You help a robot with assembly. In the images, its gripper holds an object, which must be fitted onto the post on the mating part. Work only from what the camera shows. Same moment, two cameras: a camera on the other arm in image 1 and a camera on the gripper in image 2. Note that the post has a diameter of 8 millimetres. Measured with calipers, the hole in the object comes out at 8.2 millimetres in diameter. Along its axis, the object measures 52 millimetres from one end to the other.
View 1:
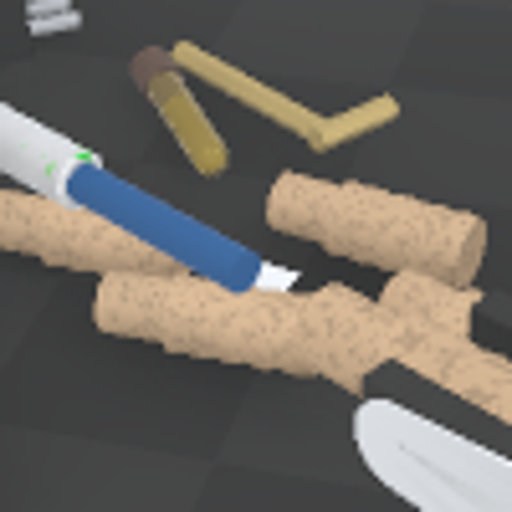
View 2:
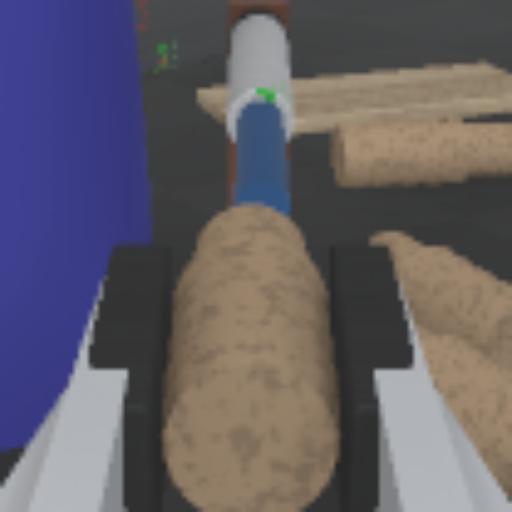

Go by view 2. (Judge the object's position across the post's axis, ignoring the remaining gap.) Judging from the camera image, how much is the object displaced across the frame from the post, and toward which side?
1.6 mm toward the left
